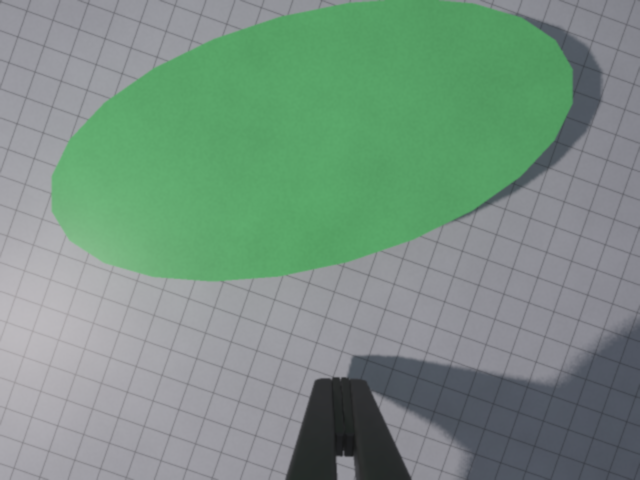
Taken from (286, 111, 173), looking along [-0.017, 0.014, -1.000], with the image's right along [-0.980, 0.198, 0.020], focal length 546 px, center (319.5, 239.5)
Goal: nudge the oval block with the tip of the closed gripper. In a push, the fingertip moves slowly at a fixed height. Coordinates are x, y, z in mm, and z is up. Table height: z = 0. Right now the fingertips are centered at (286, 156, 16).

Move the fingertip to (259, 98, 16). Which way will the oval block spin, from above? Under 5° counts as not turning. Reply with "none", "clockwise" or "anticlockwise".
anticlockwise
